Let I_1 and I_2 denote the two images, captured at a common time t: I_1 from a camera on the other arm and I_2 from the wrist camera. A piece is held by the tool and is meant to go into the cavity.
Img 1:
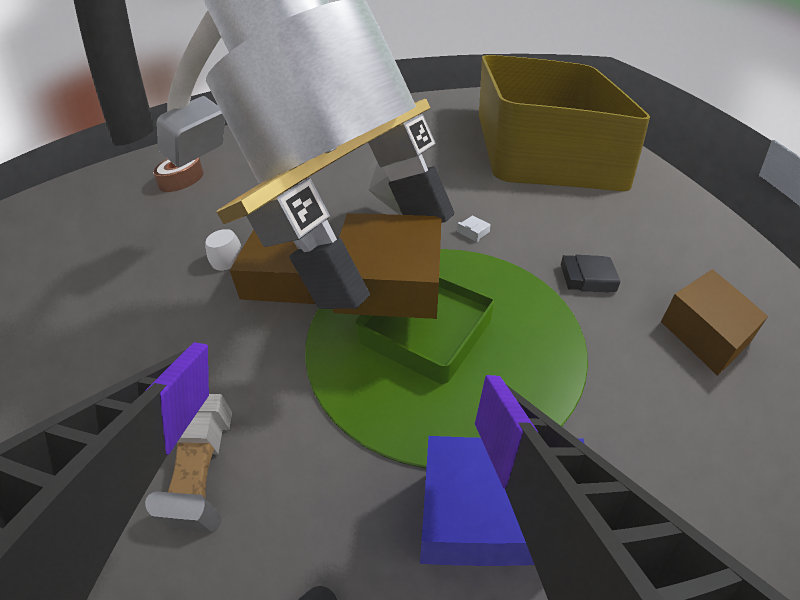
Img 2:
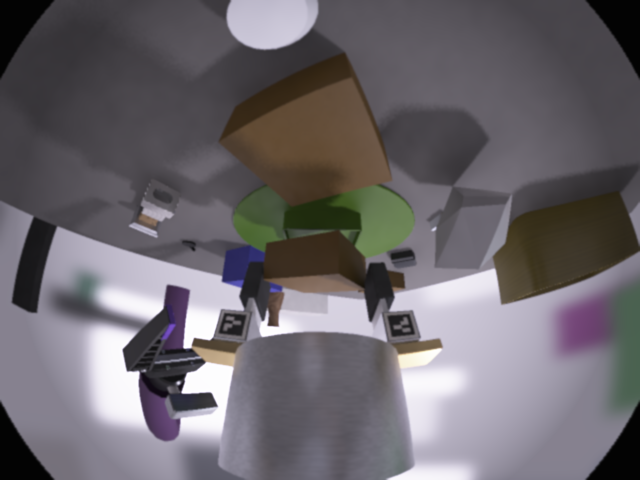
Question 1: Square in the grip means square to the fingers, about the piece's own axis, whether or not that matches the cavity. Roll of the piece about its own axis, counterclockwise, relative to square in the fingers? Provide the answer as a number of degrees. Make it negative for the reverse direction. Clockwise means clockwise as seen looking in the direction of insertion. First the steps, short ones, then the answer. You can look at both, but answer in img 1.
Across its leading end, its midline runs from (342, 278) to (438, 282)
Square in the fingers, that would run from (352, 263) to (431, 298)
So it's rolled about 28° counterclockwise
=> 28
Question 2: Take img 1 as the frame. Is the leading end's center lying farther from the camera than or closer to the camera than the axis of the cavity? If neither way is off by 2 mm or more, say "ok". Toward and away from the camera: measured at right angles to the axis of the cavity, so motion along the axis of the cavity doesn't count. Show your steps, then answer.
Img 1: leading end at (390, 280), cavity at (426, 310)
Img 2: leading end at (318, 250), cavity at (321, 245)
Let g be the gap along the axis, d the offset away from img 1's camera, and s the offset to the right in img 1
s ≈ -17.9 mm
In img 1 it looks 14.4 mm out along the axis: 0.7 g + 0.71 d + 0.04 s = 14.4
In img 2 it looks 3.6 mm out along the axis: 0.92 g - 0.2 d + 0.32 s = 3.6
Solving: g = 12.2 mm, d = 9.3 mm
=> farther
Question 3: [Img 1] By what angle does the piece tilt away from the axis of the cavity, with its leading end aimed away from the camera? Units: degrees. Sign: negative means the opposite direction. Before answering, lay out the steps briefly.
Leading end at (390, 280)
20 mm back along its center line: (388, 248)
If it were straight, that would be at (388, 247)
The difference has a component of 0.9 px closer to the camera
At about 1.31 px/mm, that's 0.9 / 1.31 = 0.7 mm
Its rear end leans asin(0.7 / 20) = 2° that way, so its leading end points farther from the camera
=> 2
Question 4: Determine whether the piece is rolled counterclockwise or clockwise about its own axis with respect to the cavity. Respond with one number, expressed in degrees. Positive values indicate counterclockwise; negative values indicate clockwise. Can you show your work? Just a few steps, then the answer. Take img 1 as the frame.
Across its leading end, its midline runs from (342, 278) to (438, 282)
Matched to the cavity, that would run from (352, 263) to (431, 298)
So it's rolled about 28° counterclockwise
=> 28
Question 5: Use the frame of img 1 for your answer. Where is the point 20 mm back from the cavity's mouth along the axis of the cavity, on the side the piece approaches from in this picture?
(427, 280)
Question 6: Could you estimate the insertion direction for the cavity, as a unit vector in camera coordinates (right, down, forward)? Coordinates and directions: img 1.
[0.02, 0.72, 0.69]
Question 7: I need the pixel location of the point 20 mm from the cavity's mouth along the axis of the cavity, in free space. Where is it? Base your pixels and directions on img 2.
(321, 271)
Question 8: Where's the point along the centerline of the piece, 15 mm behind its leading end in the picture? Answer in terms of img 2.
(317, 273)
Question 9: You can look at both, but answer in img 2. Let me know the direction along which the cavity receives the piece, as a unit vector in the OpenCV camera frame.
[0.01, -0.92, 0.40]
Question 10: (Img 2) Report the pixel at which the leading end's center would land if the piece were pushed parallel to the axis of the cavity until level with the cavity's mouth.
(319, 233)
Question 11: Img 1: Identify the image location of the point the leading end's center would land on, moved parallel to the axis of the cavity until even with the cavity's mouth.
(391, 298)
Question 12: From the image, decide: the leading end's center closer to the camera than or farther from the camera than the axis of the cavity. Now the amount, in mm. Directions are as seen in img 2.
20.0 mm closer
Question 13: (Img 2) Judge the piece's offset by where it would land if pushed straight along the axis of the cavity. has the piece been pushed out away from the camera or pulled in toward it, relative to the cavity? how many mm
pulled in toward the camera, 20.0 mm
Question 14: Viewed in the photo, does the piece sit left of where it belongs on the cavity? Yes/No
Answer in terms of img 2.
Yes
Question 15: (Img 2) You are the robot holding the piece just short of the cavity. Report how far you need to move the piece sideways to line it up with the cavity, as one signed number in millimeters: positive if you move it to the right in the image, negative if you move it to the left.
+1.8 mm
